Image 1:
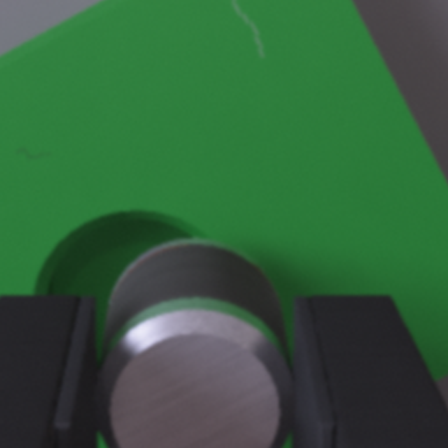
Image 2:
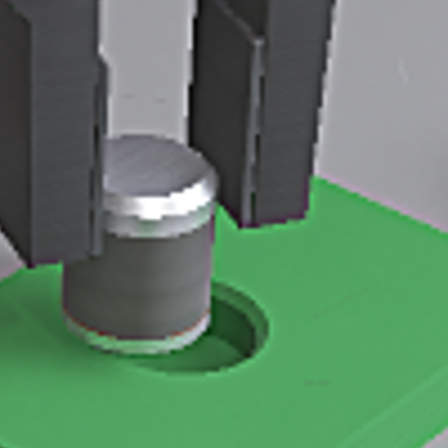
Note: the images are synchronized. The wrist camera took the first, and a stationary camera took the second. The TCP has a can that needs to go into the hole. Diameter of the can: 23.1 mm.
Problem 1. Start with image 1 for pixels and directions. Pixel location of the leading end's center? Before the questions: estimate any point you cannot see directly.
(194, 315)
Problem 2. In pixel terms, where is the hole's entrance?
(137, 311)
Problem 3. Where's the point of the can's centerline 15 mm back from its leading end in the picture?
(194, 362)
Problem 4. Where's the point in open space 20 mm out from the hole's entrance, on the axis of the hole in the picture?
(130, 374)
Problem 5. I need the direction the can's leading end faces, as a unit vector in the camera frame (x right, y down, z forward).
[0.00, -0.23, 0.97]
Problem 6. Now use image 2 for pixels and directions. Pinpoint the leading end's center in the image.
(133, 323)
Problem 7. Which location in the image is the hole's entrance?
(178, 323)
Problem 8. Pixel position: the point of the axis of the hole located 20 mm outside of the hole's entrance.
(185, 213)
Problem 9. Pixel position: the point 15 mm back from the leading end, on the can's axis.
(138, 241)
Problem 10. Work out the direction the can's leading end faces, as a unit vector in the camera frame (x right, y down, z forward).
[-0.04, 0.90, 0.42]
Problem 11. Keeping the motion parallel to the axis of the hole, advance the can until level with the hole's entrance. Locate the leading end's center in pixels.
(133, 331)
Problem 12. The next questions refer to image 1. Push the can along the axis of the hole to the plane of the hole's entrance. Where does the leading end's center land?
(194, 311)
